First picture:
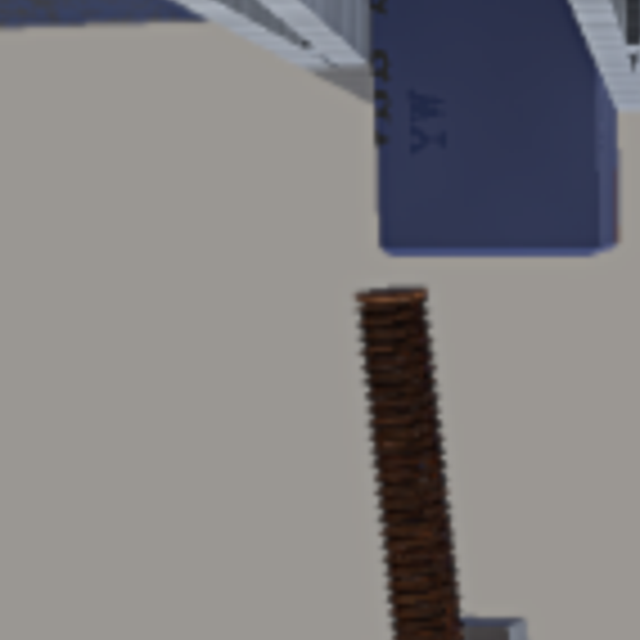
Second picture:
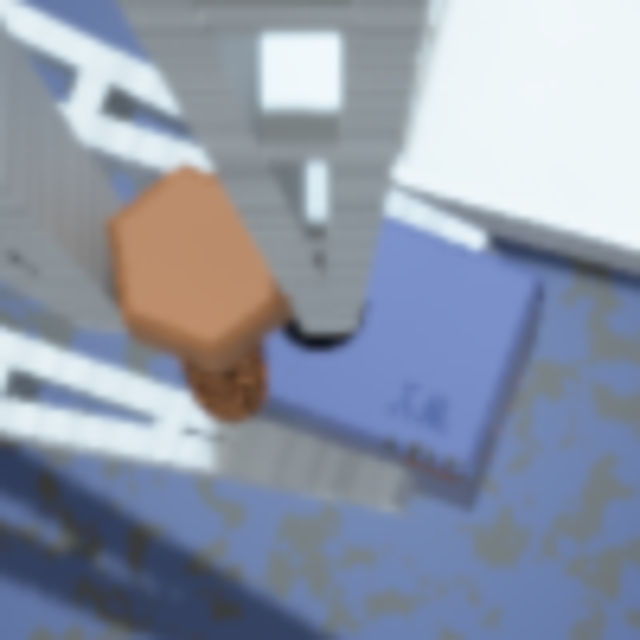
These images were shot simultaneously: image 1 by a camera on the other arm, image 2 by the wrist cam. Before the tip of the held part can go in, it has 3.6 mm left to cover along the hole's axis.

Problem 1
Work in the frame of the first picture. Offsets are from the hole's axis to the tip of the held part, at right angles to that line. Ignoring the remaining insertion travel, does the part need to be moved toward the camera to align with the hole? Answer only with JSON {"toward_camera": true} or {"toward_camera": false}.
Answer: {"toward_camera": false}
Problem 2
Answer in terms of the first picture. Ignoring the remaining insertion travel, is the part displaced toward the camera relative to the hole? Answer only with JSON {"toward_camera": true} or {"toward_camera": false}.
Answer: {"toward_camera": true}
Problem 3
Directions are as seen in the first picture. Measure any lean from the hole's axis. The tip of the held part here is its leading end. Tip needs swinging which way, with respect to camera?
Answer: Away from the camera.
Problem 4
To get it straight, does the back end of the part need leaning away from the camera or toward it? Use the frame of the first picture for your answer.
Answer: Toward the camera
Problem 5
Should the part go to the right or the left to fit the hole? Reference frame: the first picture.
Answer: It should go to the right.
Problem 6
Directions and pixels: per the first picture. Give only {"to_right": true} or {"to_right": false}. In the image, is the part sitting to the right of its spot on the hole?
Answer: {"to_right": false}
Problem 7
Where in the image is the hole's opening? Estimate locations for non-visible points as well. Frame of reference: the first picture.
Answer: (503, 254)
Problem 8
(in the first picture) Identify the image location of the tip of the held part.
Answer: (390, 290)
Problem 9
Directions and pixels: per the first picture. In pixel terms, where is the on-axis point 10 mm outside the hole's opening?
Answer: (505, 348)
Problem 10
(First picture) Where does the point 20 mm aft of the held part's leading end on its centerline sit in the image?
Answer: (411, 478)
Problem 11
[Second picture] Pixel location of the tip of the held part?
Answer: (229, 384)
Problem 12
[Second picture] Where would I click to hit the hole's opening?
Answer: (319, 304)
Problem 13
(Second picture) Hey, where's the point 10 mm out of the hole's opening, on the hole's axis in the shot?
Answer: (310, 285)
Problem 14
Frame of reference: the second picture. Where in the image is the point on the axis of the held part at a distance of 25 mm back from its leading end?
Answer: (217, 333)
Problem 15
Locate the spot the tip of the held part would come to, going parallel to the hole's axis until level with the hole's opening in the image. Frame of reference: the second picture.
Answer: (234, 389)
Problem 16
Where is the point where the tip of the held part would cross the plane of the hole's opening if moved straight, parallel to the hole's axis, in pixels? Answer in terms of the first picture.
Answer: (389, 255)
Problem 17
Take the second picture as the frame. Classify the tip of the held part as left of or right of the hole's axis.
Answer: left
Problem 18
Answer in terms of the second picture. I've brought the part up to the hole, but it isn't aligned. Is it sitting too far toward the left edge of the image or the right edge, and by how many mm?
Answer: The left edge, 8.5 mm
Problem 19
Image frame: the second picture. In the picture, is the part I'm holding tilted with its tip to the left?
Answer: Yes
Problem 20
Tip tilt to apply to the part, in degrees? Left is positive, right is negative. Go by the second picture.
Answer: -5°
